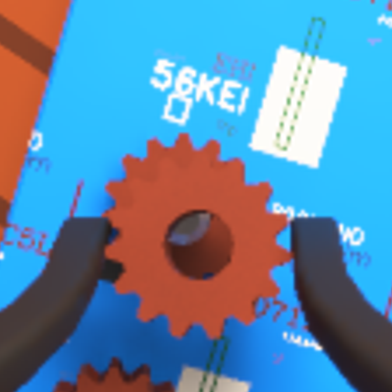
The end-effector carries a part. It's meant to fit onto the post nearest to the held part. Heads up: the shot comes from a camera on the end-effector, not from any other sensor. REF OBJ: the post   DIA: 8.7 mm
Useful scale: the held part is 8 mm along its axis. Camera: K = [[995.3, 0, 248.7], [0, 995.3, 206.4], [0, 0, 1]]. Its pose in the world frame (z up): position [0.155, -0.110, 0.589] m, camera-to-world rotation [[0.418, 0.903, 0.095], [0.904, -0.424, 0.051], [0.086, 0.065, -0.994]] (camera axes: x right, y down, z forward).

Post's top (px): (183, 218)
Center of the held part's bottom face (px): (202, 246)
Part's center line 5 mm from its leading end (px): (200, 245)

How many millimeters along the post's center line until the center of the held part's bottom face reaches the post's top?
Hard to tell from nearly end-on: roughly 0 to 9 mm. A look from the side would settle it.
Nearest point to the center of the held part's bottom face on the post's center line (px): (184, 221)
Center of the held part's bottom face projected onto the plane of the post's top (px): (201, 243)
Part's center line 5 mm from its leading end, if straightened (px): (203, 250)

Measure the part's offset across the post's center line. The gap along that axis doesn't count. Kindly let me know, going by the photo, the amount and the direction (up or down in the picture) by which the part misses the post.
Down, 4.1 mm

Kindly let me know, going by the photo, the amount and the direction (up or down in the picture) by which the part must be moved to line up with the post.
Up, 4.1 mm

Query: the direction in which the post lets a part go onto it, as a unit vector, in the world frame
[0.00, 0.00, -1.00]

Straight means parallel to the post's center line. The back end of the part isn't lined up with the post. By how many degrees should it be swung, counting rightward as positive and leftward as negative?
+6.2°

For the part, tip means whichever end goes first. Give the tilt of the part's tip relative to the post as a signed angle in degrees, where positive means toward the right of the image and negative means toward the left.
+6.2°

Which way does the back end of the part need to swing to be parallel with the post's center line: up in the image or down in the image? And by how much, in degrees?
7.9° down

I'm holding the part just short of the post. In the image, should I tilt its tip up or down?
Up

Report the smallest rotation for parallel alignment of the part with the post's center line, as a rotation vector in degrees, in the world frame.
[-2, 10, 0]
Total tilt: 10.1°
